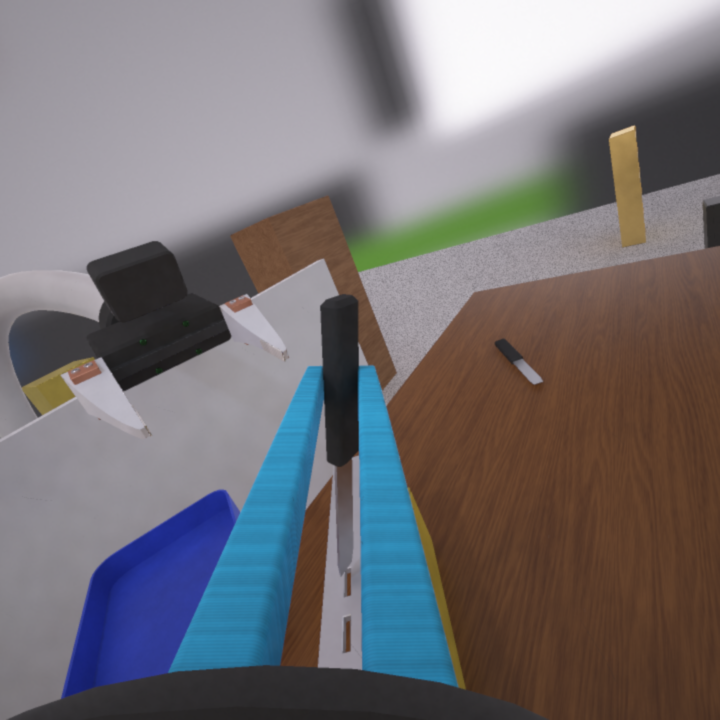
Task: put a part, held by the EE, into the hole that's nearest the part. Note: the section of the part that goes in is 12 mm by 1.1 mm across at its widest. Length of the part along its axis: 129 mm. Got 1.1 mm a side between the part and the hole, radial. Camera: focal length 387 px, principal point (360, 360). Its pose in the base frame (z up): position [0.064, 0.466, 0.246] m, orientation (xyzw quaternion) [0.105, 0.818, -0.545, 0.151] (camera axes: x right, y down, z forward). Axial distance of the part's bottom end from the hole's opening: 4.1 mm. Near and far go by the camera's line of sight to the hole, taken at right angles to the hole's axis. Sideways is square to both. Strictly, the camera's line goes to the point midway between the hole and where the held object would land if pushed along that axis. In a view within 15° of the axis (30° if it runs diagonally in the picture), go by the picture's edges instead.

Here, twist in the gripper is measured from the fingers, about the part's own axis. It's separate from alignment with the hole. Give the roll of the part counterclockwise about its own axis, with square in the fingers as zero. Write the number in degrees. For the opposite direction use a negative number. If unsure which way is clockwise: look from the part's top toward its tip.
-30
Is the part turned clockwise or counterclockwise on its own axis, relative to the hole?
clockwise
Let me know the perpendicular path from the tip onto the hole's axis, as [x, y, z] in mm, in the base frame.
[0.9, 3.2, 0.0]
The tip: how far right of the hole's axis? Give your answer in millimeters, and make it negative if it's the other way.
2.2
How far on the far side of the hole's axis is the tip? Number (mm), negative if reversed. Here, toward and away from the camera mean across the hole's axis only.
2.5
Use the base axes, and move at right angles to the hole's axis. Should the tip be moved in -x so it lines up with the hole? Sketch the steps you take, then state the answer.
Move right ≈ -2.2 mm, along [-0.90, -0.44, 0.00]
Move away from the camera ≈ -2.5 mm, along [0.44, -0.90, 0.00]
x: -2.2 × -0.9 + -2.5 × 0.44 = 0.9 mm
So: no
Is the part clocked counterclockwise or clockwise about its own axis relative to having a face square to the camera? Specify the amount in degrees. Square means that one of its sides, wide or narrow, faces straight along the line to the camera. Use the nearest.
33° clockwise
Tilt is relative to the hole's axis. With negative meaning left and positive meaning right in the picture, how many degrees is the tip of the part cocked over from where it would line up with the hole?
-19°
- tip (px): (346, 569)
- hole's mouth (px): (347, 581)
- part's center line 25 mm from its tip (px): (345, 527)
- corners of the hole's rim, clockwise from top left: (344, 568), (350, 567), (350, 594), (343, 596)
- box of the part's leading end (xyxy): [340, 561, 351, 577]
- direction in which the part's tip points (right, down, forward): [0.00, 0.93, 0.36]
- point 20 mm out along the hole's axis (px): (330, 552)
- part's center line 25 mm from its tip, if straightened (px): (325, 531)
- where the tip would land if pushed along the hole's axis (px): (349, 574)
